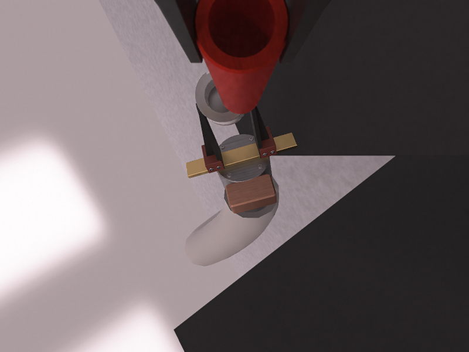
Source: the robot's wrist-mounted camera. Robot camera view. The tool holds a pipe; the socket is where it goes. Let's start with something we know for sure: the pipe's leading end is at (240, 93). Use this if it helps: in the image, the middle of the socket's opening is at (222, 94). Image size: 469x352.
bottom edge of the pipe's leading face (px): (240, 114)
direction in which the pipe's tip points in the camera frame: [0.02, -0.12, 0.99]
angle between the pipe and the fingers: 7 degrees
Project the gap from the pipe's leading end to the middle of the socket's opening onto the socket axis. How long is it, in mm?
Can't tell exactly when looking along the axis: about 22 to 44 mm. A side view would settle it.
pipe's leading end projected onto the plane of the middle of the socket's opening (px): (240, 100)
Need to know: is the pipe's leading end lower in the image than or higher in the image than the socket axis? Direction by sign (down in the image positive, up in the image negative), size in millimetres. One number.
4.4
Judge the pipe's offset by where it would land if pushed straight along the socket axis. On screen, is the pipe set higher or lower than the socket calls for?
lower
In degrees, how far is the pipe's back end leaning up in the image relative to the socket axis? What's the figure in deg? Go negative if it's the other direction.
0
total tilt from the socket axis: 0 degrees
